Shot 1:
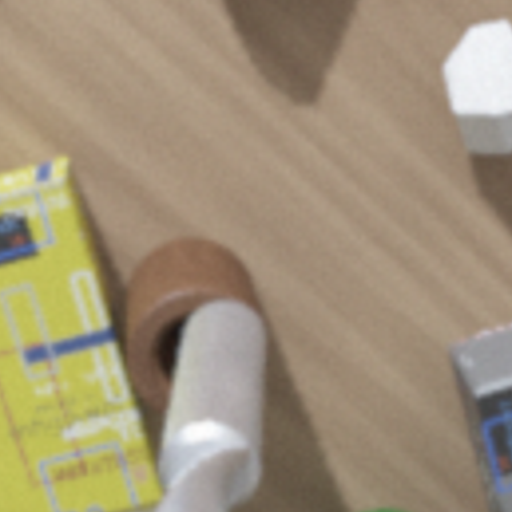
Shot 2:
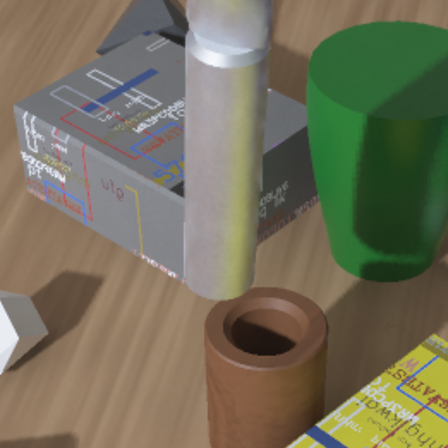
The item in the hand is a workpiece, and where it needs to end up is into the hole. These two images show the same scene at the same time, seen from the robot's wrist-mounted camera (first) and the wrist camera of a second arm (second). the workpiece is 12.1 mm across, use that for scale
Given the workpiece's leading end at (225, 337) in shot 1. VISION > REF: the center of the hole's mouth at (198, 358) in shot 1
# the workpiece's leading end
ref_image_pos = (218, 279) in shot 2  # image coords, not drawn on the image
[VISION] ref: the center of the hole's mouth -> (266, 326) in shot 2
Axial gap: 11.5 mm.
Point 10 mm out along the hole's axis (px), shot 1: (201, 381)
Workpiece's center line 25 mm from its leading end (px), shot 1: (217, 401)
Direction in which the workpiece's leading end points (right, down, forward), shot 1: [0.08, -0.50, 0.86]
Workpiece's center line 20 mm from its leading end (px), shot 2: (222, 189)
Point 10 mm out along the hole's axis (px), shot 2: (266, 282)
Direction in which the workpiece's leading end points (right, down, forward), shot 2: [-0.06, 0.58, 0.81]
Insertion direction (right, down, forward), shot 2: [0.00, 0.65, 0.76]
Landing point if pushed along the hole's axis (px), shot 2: (220, 329)
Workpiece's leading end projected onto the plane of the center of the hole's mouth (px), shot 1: (220, 312)
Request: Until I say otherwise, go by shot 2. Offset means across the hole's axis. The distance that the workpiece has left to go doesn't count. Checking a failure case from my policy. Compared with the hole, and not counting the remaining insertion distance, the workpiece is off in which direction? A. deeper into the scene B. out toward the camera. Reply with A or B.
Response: B
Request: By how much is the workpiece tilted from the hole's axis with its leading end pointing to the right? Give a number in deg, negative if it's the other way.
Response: -3
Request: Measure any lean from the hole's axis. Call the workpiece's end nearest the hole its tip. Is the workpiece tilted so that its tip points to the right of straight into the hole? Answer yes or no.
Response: no
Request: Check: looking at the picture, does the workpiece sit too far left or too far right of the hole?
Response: Too far left
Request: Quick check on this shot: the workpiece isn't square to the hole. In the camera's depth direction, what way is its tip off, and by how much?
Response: Away from the camera, 5°
